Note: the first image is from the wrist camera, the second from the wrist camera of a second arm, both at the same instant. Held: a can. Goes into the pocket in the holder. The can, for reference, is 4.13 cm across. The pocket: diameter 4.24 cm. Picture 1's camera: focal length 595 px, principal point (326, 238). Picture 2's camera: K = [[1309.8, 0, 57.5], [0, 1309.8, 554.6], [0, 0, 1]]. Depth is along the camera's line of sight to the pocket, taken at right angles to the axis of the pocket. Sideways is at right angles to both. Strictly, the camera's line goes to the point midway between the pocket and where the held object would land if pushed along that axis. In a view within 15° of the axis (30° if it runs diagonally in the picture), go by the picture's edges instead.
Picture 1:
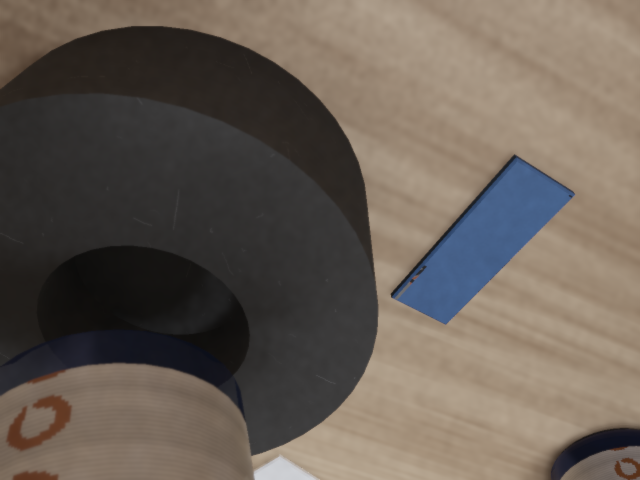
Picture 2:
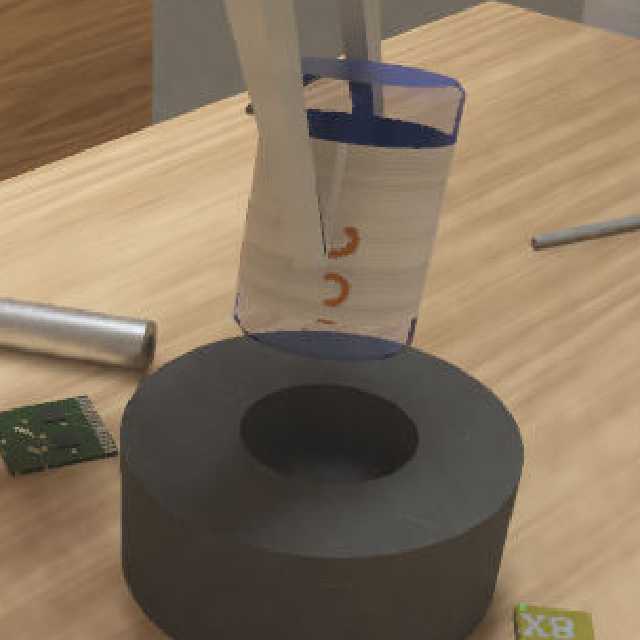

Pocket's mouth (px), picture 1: (145, 330)
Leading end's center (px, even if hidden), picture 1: (115, 413)
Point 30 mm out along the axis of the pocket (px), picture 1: (98, 460)
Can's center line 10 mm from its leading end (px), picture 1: (111, 467)
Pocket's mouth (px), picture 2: (328, 431)
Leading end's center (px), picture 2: (319, 333)
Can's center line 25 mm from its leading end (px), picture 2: (339, 225)
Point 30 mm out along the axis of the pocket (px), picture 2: (340, 321)
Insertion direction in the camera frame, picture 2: [0.04, 0.77, 0.64]
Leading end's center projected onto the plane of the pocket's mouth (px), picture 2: (310, 422)
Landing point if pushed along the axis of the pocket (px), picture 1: (151, 312)

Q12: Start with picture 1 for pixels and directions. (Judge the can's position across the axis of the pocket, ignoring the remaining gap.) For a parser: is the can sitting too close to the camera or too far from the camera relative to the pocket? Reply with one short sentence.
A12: It is too close to the camera.

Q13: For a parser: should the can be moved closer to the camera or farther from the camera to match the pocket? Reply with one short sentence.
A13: It should be moved farther from the camera.

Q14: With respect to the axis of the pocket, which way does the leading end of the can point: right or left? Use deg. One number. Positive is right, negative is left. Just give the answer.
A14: -13

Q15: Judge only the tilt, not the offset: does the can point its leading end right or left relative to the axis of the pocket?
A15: Left

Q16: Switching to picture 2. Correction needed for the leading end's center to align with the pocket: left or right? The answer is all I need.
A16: Right

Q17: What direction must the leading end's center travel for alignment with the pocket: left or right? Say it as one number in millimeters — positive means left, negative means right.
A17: -4.4
